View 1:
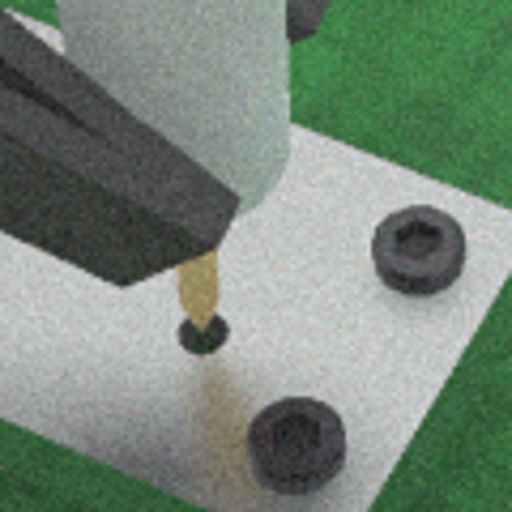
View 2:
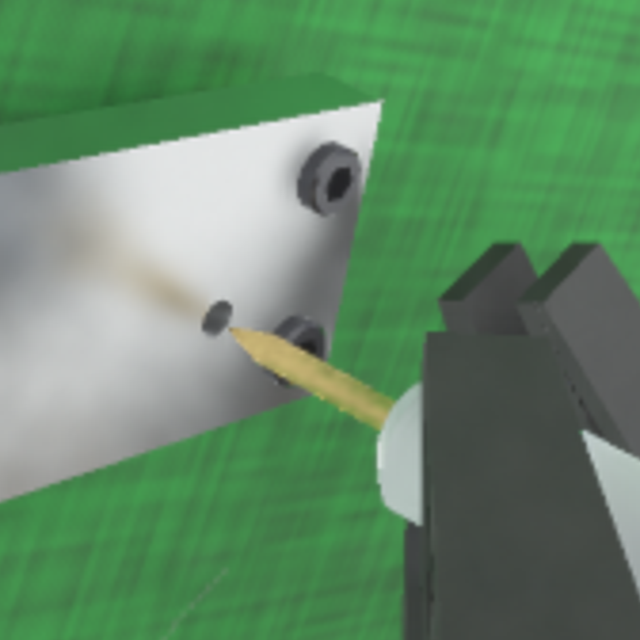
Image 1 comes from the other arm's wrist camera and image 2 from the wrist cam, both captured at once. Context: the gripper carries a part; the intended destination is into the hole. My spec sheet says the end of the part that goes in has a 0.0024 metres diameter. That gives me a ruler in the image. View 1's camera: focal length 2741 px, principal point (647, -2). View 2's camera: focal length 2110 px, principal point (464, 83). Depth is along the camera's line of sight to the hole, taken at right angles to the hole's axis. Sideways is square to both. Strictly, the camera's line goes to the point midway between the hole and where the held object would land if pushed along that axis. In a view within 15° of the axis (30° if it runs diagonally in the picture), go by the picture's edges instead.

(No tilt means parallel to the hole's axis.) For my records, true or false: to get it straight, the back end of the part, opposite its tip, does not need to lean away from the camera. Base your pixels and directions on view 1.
False

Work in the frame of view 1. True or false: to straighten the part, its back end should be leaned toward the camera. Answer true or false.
false

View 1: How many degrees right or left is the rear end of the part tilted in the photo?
2.7° right.

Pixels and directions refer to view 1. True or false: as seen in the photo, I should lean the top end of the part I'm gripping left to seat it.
True

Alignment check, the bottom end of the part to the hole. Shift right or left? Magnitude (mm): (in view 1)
0 mm
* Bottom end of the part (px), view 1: (202, 329)
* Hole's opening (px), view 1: (203, 333)
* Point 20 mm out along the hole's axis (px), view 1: (165, 132)
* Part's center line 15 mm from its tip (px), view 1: (189, 189)
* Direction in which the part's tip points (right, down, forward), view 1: [-0.08, 0.61, 0.79]
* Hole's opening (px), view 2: (217, 318)
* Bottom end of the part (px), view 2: (229, 328)
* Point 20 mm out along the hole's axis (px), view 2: (411, 435)
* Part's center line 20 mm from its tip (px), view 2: (436, 443)
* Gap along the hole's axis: 1 mm
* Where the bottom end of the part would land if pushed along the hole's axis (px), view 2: (219, 322)
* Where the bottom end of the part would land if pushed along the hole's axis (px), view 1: (204, 339)
